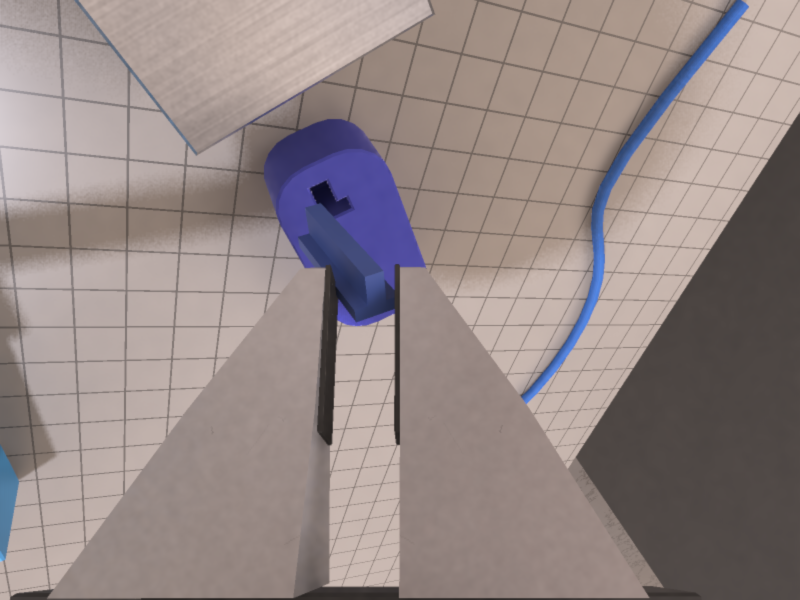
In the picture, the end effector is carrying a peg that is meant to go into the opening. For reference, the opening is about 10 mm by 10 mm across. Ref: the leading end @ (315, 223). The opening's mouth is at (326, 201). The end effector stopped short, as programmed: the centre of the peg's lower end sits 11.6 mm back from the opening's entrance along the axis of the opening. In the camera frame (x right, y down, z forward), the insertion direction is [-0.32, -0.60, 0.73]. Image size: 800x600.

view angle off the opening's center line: 32 degrees
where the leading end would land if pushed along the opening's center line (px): (305, 198)
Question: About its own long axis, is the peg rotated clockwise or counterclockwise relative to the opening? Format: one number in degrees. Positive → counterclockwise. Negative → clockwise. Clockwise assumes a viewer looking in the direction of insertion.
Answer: -16
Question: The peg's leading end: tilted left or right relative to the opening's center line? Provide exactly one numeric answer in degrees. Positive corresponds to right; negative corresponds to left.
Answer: -9
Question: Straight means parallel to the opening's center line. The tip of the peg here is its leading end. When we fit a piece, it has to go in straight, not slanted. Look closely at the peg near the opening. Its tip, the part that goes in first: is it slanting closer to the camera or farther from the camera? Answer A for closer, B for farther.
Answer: B
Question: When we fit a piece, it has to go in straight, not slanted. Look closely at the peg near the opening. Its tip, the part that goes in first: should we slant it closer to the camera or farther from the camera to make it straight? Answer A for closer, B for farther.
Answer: A
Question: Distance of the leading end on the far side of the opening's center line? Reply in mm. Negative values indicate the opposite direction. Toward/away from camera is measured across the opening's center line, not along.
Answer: -3
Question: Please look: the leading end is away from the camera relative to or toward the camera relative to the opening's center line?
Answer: toward
